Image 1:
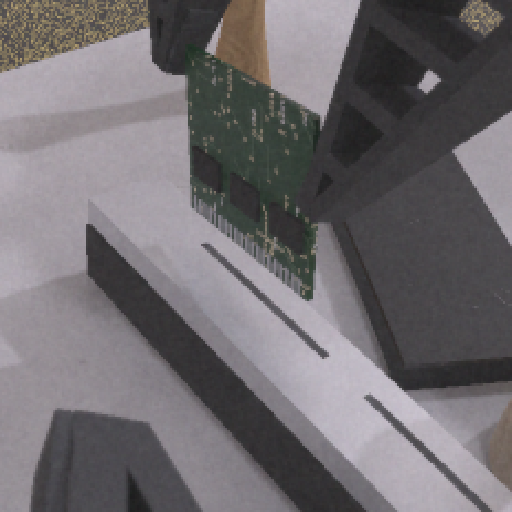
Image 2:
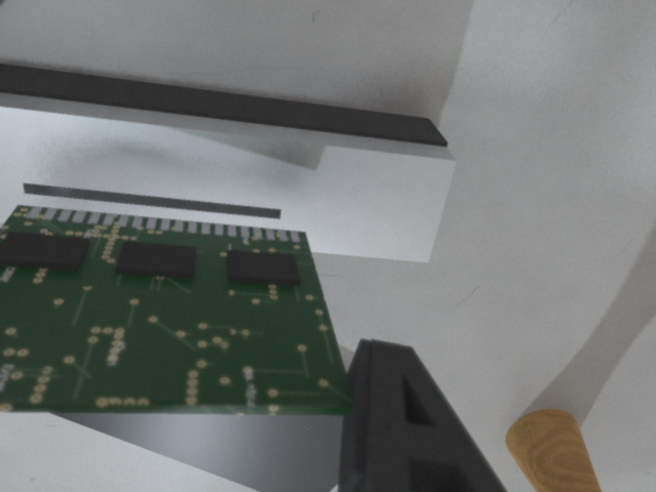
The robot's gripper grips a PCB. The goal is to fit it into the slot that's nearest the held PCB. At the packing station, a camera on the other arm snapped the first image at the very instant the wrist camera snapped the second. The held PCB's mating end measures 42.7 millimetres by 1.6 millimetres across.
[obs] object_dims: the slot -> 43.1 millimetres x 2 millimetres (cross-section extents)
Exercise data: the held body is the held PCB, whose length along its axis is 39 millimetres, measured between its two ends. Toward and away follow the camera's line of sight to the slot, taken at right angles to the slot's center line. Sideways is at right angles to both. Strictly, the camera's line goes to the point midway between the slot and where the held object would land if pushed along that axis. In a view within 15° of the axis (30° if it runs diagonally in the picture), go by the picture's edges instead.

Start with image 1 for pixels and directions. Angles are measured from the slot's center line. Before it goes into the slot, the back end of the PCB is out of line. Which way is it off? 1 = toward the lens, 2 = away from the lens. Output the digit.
2

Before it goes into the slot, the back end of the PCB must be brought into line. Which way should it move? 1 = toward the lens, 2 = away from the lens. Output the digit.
1

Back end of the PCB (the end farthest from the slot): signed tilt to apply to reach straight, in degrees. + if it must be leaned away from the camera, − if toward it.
-4°

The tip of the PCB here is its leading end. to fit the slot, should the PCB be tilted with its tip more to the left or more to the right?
left

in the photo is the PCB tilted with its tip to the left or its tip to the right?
right

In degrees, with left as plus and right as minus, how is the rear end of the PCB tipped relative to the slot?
+5°

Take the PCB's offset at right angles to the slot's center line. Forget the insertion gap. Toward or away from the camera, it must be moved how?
Toward the camera

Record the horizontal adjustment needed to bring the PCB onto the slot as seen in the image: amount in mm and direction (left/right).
4.0 mm right

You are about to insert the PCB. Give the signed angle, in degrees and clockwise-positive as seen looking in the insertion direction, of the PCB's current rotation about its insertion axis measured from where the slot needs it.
+3°

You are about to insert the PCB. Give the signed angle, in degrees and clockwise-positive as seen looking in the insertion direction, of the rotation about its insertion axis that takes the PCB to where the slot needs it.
-3°

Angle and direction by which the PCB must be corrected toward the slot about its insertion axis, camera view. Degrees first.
3° counterclockwise
